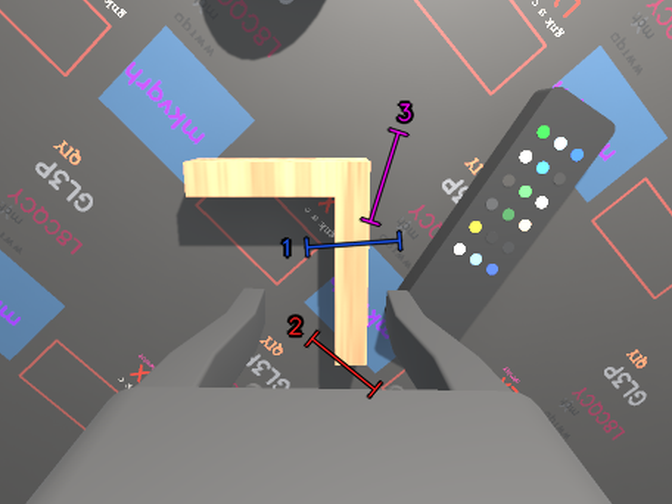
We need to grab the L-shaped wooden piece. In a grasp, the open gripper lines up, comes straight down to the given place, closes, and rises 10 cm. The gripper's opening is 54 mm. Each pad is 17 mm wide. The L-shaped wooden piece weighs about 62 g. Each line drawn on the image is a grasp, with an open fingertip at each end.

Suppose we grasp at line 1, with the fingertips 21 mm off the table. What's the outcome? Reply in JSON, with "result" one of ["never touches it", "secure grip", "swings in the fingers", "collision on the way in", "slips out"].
{"result": "secure grip"}
